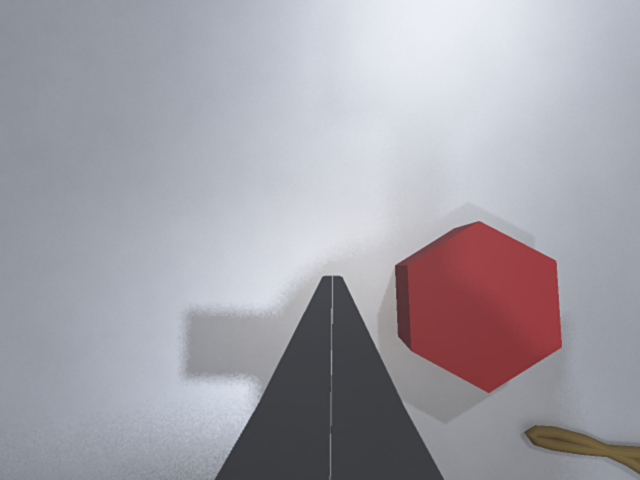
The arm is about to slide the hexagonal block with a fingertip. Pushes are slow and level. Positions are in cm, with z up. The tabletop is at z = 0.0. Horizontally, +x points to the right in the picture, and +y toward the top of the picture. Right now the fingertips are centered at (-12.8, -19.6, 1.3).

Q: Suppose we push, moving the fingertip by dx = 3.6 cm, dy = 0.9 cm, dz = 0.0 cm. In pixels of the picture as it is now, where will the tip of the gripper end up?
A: (444, 252)

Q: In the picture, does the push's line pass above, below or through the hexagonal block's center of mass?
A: Above it

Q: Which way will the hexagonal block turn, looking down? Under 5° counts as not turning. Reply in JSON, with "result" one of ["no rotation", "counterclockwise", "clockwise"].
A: {"result": "clockwise"}
